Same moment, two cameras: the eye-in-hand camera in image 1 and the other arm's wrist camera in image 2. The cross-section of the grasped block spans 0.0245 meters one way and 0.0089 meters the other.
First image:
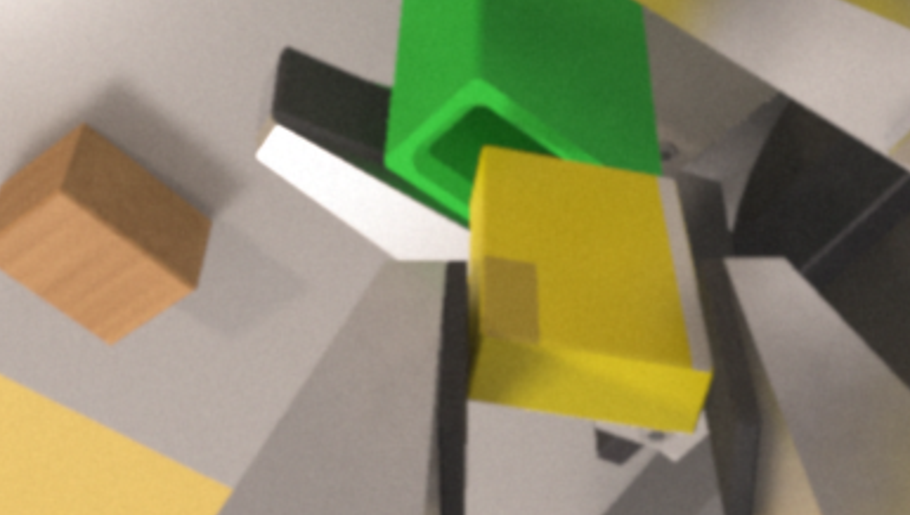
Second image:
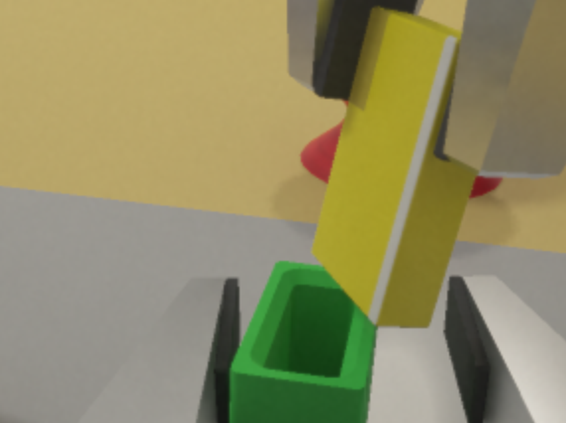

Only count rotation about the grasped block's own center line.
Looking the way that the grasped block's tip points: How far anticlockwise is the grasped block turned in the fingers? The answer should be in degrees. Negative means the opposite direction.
-11.5

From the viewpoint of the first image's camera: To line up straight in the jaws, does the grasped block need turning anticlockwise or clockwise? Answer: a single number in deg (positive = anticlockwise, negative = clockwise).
+11.5

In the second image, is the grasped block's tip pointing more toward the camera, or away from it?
away

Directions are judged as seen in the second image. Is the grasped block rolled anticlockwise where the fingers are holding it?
no
